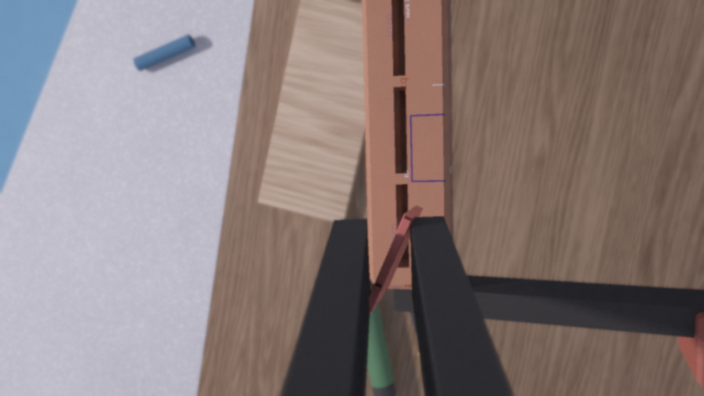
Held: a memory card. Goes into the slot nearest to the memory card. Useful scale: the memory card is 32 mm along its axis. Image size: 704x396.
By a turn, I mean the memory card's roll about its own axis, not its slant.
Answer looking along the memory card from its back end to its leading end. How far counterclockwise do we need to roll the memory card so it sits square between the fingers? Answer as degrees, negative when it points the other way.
25
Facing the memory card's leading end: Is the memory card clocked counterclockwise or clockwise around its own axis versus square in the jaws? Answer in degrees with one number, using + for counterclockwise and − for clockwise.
25
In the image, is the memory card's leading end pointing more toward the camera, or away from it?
Away
